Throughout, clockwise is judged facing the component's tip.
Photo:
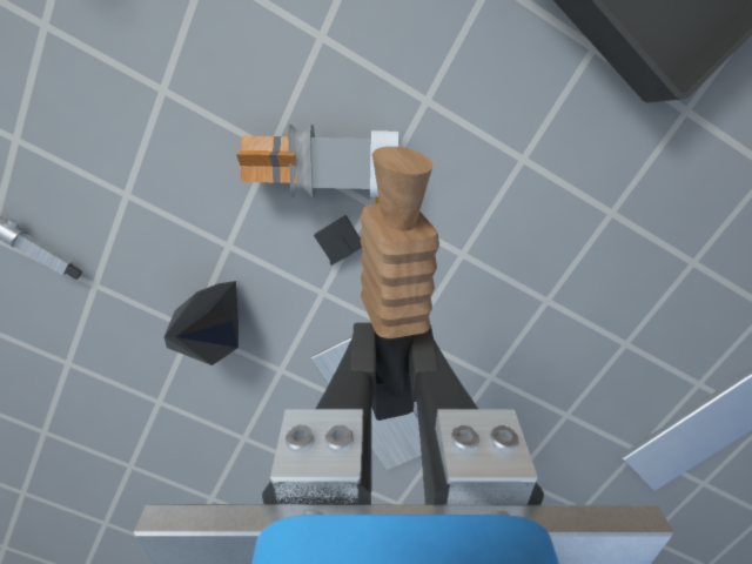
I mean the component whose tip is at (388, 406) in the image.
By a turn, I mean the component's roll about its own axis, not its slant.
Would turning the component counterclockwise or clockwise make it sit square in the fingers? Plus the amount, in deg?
15 deg counterclockwise
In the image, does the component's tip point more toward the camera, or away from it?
away
